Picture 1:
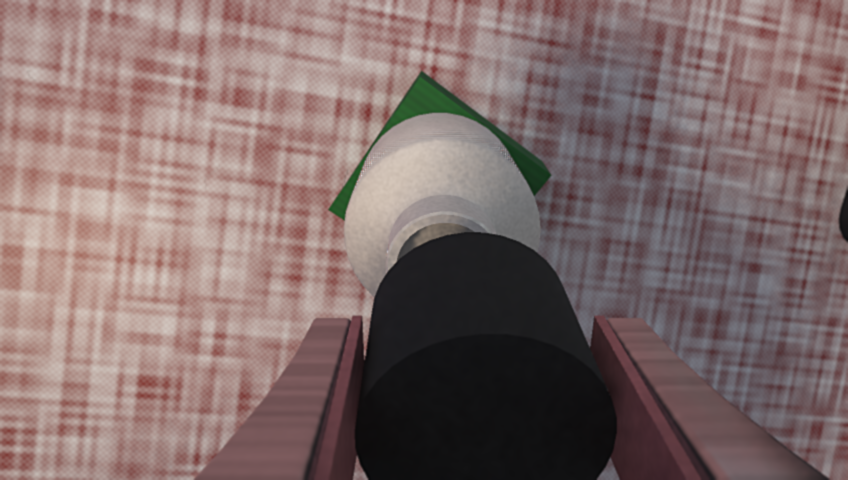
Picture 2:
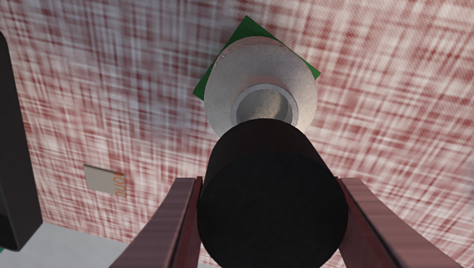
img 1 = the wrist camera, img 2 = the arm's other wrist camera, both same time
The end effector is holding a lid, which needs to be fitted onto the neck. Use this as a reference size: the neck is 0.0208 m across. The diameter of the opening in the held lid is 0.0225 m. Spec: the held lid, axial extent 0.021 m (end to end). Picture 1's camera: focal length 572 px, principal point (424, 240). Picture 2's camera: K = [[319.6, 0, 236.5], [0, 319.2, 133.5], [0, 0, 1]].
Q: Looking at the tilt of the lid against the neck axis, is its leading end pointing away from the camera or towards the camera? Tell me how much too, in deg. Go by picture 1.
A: towards, 5 degrees
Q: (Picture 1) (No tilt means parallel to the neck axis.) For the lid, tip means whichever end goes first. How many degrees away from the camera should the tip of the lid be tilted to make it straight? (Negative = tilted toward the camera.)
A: 5°
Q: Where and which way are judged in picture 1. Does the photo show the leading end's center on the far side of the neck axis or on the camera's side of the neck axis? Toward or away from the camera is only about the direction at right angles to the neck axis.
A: camera's side
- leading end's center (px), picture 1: (469, 319)
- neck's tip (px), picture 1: (444, 268)
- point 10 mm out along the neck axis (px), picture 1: (446, 294)
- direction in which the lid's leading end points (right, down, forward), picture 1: [0.00, -0.44, 0.90]
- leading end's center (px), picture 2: (262, 171)
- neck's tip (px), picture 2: (264, 116)
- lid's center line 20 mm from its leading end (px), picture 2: (271, 218)
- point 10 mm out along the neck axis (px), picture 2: (267, 128)
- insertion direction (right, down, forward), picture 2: [0.00, -0.37, 0.93]
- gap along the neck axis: 25.8 mm
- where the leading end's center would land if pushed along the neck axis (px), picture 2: (256, 130)
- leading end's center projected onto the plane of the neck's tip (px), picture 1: (458, 244)
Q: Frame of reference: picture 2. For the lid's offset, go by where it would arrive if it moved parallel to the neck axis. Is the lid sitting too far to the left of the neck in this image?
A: Yes
